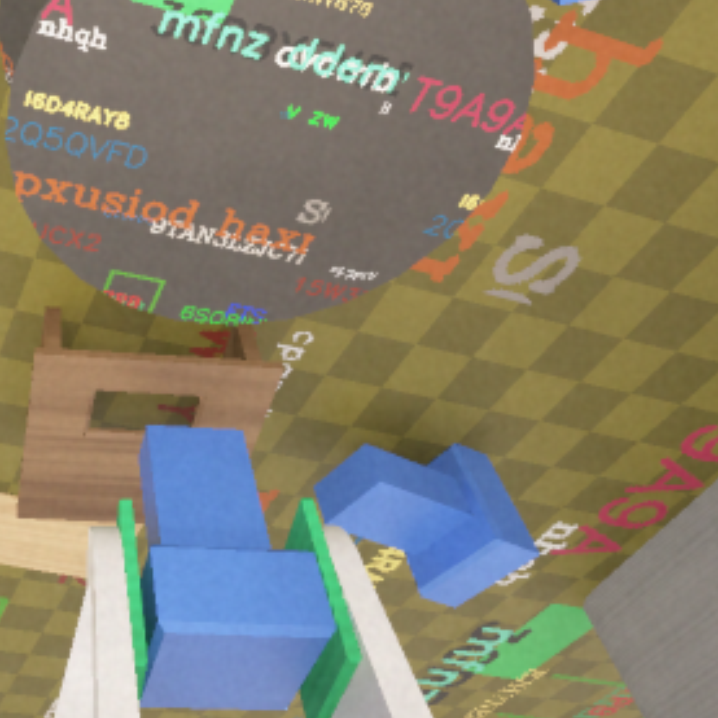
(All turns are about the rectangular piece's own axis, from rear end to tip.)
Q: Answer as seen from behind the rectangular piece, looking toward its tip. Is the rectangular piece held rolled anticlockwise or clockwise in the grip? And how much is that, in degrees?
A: Clockwise, 5 degrees

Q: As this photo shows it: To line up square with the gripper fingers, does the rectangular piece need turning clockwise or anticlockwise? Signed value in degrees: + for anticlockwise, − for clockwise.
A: 5
